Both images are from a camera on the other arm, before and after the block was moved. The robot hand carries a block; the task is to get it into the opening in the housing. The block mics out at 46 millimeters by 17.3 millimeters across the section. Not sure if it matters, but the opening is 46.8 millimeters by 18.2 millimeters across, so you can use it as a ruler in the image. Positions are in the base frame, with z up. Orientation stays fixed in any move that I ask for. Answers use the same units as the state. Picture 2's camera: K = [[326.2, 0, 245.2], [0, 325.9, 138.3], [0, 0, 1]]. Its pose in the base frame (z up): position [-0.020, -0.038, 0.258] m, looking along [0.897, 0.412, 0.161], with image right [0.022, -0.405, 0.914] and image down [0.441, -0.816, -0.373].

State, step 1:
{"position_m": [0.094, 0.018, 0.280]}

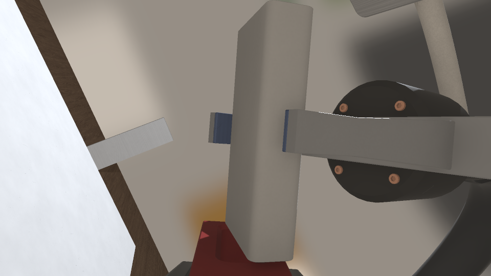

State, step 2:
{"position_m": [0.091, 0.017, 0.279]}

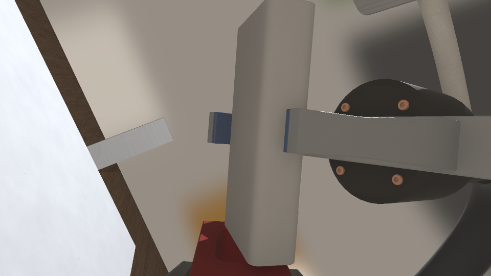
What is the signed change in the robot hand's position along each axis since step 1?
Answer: [-0.003, -0.001, -0.001]
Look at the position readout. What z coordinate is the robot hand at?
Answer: 0.279
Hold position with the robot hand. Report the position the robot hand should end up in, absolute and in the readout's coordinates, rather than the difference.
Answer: [0.091, 0.017, 0.279]
